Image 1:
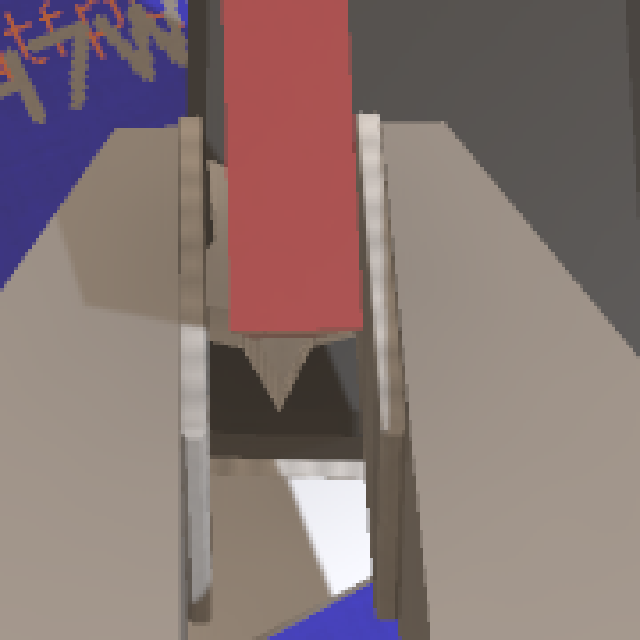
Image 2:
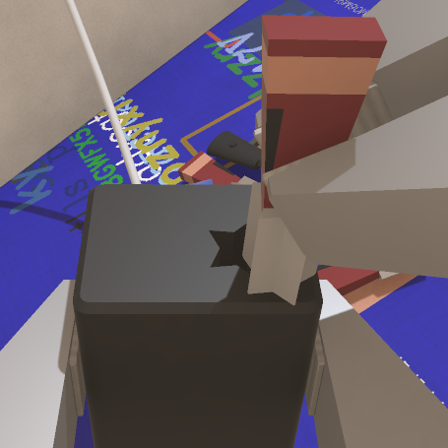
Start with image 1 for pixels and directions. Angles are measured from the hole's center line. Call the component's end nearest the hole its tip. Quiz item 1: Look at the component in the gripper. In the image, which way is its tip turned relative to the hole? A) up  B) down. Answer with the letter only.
A
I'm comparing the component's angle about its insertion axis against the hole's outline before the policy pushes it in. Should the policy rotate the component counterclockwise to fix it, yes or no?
No.
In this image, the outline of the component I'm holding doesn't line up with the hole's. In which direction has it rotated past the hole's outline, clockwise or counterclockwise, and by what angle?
Counterclockwise, 2°.
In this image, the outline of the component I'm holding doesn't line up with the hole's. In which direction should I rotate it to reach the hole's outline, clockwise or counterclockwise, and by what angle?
Clockwise, 2°.
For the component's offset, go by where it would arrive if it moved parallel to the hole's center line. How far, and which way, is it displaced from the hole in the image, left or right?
6 mm left
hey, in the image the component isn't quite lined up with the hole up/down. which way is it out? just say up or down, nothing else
down
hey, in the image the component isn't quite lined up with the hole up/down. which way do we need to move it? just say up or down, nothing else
up
